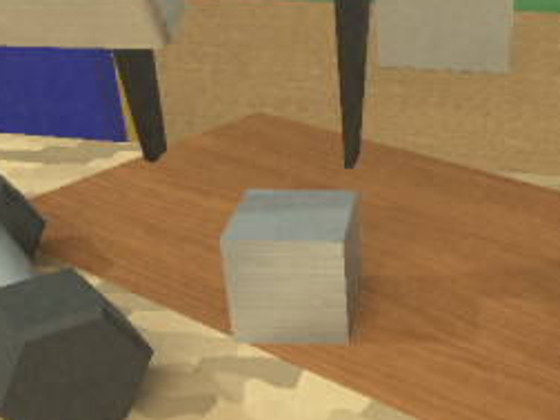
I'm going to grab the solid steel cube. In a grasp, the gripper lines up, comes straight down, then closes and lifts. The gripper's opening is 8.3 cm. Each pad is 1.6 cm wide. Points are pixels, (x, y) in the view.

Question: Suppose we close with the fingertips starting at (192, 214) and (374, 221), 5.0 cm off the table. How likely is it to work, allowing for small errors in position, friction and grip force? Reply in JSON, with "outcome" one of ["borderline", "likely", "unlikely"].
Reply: {"outcome": "borderline"}
